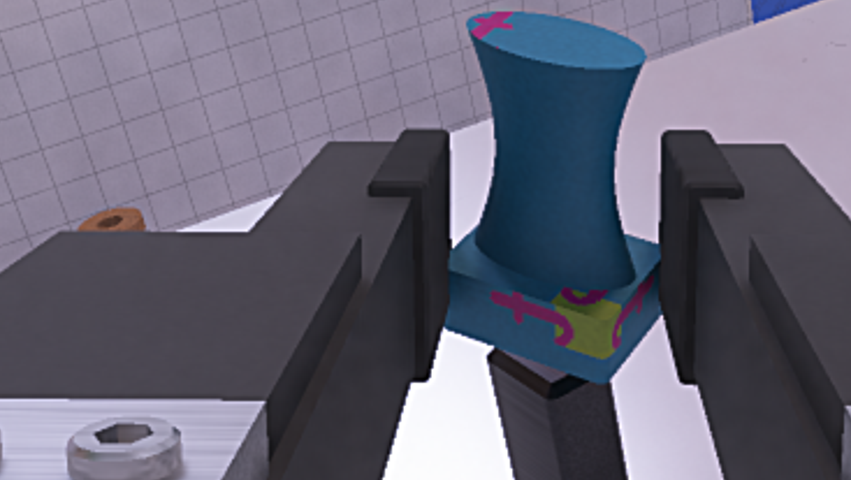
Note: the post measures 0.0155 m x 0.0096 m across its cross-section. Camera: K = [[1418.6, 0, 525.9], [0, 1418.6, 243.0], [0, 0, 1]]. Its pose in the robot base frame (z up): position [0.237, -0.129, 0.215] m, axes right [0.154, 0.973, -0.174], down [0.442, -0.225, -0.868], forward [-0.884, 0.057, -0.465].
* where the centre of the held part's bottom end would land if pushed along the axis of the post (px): [564, 380]
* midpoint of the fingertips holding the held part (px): [555, 215]
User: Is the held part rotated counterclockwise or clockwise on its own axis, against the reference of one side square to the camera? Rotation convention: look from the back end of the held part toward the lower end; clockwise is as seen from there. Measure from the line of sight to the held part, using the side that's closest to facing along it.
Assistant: clockwise
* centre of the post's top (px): [544, 352]
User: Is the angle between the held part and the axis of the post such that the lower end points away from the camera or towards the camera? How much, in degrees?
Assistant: away, 7.7°
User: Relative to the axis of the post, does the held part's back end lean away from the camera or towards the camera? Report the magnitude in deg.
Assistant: towards, 7.7°
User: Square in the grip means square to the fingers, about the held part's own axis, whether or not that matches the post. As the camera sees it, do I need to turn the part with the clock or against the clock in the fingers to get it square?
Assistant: against
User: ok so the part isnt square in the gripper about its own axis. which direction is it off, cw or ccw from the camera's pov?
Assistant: cw
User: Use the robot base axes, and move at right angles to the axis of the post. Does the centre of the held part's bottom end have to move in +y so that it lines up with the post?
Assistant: no
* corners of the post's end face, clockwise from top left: [494, 345], [537, 323], [595, 358], [551, 383]
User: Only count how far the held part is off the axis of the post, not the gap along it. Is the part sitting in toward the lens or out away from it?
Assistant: in
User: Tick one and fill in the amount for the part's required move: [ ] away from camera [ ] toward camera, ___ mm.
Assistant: Away from camera, 7.2 mm
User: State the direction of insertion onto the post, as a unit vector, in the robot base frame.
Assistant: [0.00, 0.00, -1.00]
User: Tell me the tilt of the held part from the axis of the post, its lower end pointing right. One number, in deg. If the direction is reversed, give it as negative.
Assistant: -8.9
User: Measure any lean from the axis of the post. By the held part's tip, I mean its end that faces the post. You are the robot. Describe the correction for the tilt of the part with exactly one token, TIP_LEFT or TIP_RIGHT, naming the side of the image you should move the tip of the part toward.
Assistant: TIP_RIGHT
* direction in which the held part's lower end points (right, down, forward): [0.01, 0.82, 0.57]
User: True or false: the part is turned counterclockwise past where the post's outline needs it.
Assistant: True
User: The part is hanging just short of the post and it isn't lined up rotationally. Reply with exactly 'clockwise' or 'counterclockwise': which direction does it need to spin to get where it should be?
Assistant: clockwise
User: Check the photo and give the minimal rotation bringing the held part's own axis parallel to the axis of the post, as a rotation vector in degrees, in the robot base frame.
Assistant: [8, -8, 0]
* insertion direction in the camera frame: [0.17, 0.87, 0.46]
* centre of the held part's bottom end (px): [553, 320]
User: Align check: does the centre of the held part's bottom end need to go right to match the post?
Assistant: no
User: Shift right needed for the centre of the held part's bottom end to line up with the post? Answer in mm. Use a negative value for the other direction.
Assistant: -1.8
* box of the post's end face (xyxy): [494, 323, 595, 383]
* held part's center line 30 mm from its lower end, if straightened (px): [507, 84]
